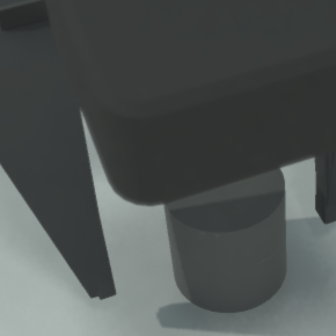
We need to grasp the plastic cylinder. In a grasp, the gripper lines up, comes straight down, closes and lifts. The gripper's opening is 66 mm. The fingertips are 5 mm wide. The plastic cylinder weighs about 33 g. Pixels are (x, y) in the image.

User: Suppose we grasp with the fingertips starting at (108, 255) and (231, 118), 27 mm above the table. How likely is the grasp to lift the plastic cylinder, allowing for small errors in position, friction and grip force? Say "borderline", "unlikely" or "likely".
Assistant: unlikely
